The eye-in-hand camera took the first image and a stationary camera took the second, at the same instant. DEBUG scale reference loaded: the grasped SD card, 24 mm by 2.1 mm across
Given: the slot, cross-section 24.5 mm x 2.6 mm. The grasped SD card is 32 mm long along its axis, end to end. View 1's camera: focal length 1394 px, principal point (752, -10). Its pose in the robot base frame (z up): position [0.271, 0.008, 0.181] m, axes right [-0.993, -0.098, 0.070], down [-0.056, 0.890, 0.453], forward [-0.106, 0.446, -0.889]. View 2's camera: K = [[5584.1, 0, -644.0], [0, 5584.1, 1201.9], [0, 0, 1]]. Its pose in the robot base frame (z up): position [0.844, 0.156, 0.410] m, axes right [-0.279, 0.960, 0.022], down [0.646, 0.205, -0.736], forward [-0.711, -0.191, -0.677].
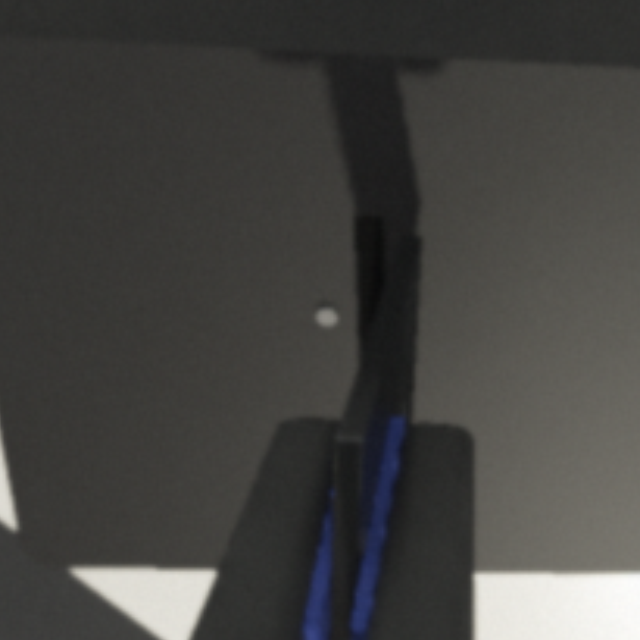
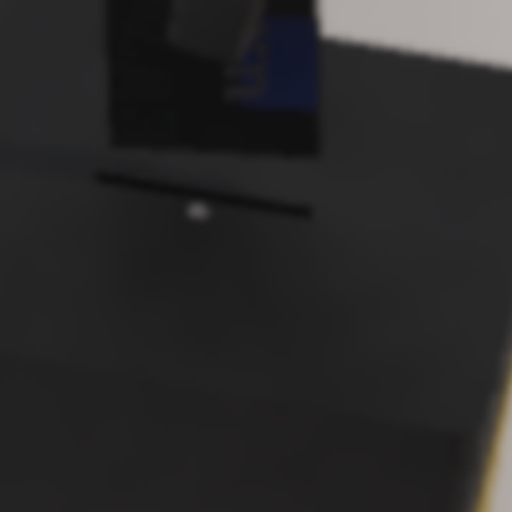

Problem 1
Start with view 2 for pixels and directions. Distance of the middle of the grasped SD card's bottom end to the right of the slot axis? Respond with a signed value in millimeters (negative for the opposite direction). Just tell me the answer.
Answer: 0.5
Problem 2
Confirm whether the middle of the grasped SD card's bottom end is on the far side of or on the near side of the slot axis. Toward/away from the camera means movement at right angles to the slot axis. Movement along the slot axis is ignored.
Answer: Far side
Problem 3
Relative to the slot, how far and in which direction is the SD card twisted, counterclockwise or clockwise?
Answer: It's twisted 2° clockwise.
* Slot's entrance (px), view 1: (371, 316)
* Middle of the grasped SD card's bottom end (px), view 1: (406, 341)
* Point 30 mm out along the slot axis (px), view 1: (308, 557)
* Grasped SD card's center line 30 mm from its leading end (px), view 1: (348, 551)
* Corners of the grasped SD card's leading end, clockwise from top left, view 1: (401, 233), (423, 235), (411, 444), (390, 443)
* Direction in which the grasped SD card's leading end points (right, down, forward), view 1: [-0.08, -0.32, 0.95]
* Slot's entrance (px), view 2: (204, 193)
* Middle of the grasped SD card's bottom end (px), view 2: (215, 149)
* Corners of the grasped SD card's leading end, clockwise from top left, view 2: (113, 138), (322, 151), (319, 160), (109, 148)
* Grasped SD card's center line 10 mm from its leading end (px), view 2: (213, 71)
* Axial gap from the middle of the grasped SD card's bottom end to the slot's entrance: 3.4 mm
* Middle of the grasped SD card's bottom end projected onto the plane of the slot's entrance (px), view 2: (211, 175)
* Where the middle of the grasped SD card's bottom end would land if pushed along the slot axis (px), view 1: (411, 319)
